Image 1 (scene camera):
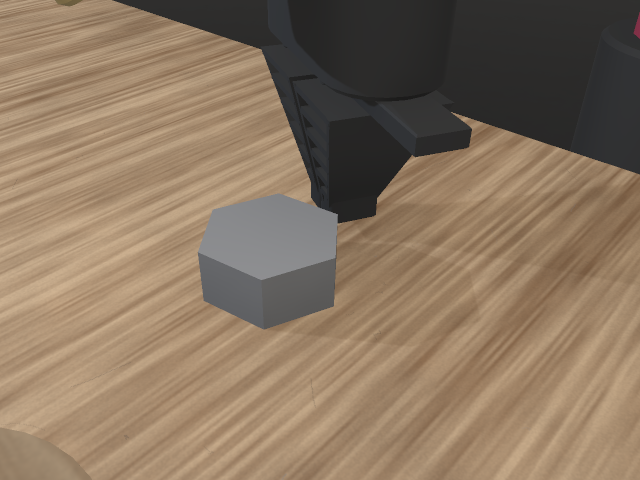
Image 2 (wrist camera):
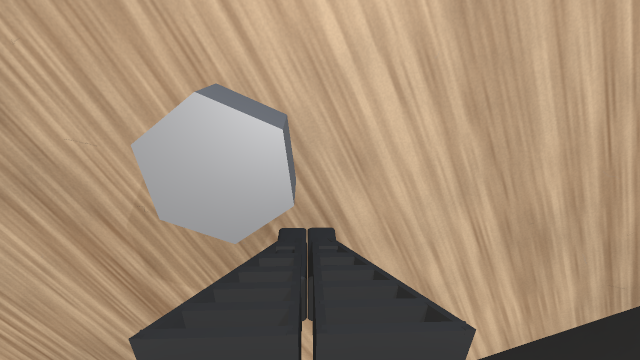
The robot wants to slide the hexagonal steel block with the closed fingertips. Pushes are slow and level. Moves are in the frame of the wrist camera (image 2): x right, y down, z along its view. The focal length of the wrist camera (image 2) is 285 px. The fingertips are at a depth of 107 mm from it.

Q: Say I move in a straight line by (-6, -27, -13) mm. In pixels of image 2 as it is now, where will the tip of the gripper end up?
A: (287, 173)

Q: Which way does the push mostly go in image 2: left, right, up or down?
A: up

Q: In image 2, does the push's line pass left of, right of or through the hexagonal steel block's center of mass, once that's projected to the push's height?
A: Right of it

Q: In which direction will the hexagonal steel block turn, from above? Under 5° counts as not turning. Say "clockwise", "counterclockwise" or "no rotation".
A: counterclockwise
